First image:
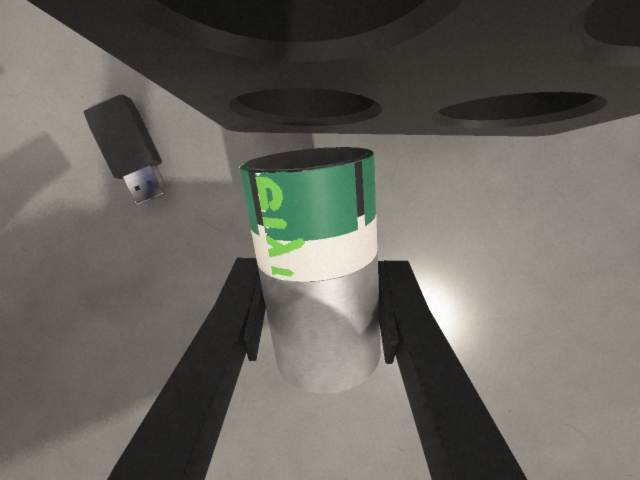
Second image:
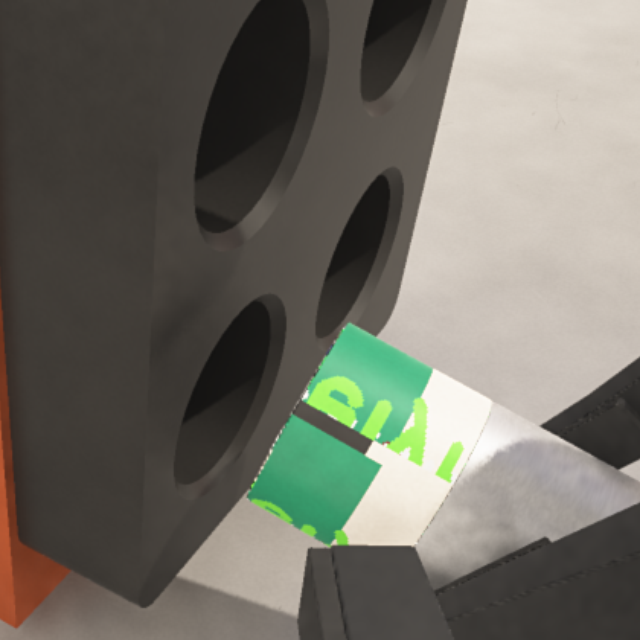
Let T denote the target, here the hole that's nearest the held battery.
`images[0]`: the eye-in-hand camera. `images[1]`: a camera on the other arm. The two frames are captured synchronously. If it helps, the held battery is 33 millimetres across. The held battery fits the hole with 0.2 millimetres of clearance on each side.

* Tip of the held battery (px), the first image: [306, 156]
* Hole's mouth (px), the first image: [306, 111]
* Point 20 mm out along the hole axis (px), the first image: [305, 192]
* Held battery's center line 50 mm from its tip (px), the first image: [324, 323]
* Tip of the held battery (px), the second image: [295, 410]
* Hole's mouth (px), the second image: [232, 399]
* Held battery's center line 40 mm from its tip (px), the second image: [515, 534]
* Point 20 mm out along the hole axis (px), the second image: [339, 445]
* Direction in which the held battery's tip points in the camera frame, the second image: [-0.86, -0.50, 0.12]
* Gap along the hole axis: 11.4 mm
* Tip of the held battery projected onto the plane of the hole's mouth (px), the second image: [235, 384]
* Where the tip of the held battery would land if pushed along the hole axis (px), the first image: [306, 108]

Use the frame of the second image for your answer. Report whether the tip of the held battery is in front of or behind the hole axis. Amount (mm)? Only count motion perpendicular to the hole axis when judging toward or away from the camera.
In front, 1.8 mm

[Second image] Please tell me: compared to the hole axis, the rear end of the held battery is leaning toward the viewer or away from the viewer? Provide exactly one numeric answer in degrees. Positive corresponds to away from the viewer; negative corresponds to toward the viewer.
14

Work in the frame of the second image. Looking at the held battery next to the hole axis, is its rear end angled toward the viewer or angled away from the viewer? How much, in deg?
Away, 14°

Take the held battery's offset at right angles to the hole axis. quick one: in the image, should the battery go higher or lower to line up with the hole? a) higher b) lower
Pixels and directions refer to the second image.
b

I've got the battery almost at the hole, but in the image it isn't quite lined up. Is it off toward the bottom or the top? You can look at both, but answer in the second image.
top

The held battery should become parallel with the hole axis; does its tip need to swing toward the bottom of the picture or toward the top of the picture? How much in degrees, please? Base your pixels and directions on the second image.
Down, 6°

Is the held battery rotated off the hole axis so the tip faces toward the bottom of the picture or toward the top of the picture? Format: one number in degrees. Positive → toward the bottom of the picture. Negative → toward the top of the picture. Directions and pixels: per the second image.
-6

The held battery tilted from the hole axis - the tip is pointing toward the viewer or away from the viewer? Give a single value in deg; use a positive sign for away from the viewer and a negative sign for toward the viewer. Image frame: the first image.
-14

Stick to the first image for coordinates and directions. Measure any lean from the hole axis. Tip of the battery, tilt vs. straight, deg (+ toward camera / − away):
14°
